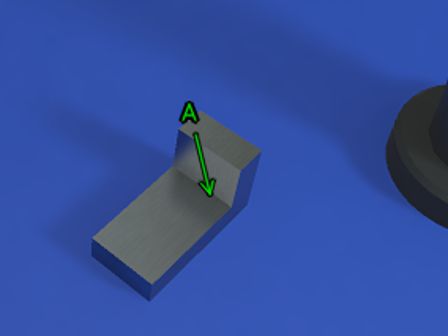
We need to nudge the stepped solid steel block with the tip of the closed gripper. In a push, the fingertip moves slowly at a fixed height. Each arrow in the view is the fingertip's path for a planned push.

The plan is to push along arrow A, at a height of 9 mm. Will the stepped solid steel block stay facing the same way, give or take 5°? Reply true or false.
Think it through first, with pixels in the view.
The push goes from [195, 134] to [209, 193].
In the view, it goes mostly down.
The center of mass is at [184, 203]. Projected to the push's height, it's at [183, 209].
The push's line passes right of the center of mass.
Pushing down, right of the center of mass, turns it clockwise.
Answer: false
